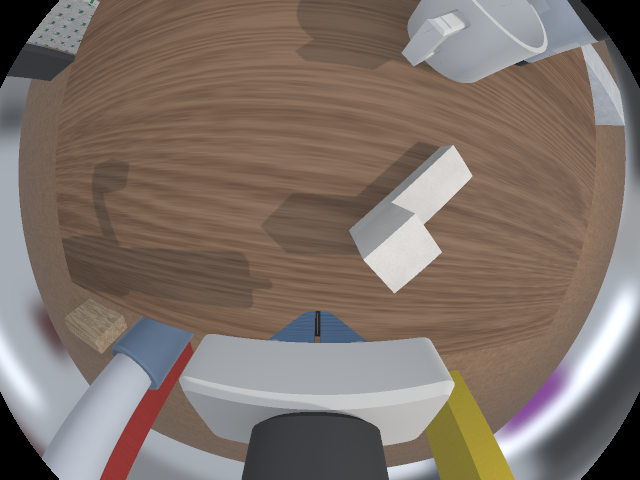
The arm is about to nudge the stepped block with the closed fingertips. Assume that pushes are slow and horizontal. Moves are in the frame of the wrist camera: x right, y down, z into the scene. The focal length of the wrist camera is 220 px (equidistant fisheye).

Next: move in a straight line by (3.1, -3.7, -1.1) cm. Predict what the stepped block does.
It slides along with almost no turn.

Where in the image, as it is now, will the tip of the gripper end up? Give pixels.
(373, 256)

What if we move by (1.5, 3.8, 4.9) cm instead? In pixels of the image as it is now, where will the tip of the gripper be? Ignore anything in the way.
(335, 335)

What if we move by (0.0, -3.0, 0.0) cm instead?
(317, 266)

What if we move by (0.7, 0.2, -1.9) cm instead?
(331, 328)
